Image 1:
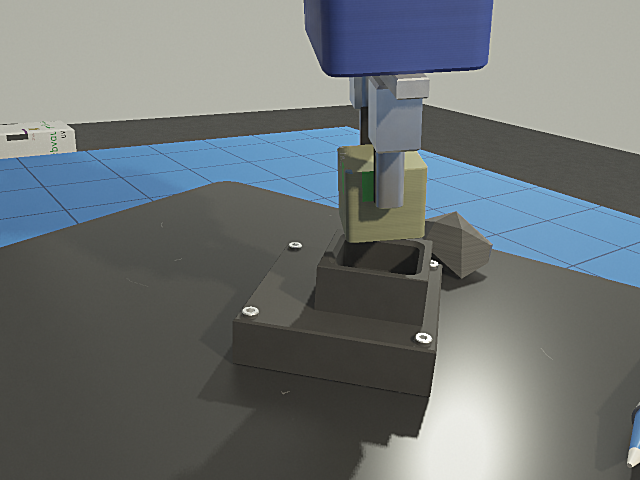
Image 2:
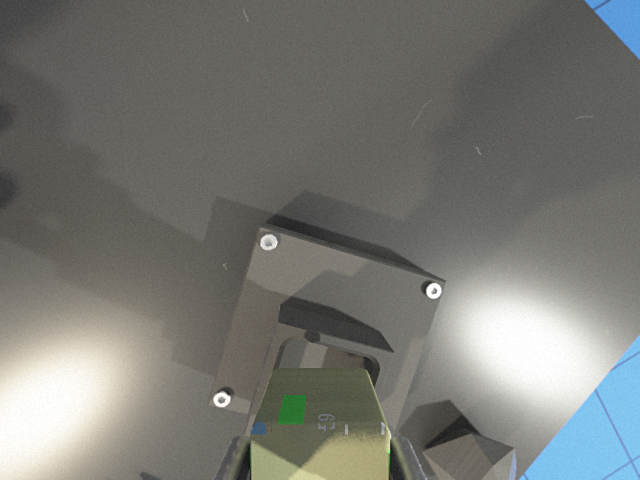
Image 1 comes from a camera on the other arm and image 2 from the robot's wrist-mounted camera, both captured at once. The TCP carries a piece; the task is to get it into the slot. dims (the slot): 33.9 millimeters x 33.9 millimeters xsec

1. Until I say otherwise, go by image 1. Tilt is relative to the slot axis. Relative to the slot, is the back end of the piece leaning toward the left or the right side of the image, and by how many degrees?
Toward the left side, 5 degrees

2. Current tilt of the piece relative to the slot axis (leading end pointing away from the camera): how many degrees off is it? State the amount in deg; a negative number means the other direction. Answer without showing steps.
6

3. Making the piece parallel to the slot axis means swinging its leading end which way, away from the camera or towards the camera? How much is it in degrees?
Towards, 6°

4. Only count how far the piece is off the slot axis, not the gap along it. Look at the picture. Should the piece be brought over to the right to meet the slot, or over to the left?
right

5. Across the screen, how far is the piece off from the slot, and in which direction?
0.8 mm to the left

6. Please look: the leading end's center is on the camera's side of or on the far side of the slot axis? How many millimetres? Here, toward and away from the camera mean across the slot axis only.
Camera's side, 1.2 mm

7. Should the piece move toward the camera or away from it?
away

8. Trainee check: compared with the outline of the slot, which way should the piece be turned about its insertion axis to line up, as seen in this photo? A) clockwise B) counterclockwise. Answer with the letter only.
A

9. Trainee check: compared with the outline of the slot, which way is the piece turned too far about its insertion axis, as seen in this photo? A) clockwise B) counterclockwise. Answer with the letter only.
B
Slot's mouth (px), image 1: (378, 252)
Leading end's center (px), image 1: (379, 223)
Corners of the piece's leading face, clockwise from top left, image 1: (339, 211), (408, 206), (424, 237), (347, 243)
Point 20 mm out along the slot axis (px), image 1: (383, 207)
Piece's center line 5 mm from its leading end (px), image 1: (379, 213)
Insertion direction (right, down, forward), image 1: [-0.06, 0.93, 0.37]
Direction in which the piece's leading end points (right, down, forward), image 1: [0.04, 0.89, 0.46]
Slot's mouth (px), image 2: (319, 394)
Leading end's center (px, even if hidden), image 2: (320, 416)
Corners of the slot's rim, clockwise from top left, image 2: (288, 339), (377, 362), (349, 446), (261, 426)
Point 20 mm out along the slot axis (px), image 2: (325, 434)
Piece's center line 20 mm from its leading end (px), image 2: (320, 461)
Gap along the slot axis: 13.3 mm
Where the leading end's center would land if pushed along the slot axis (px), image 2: (316, 391)
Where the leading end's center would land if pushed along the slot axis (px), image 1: (376, 253)
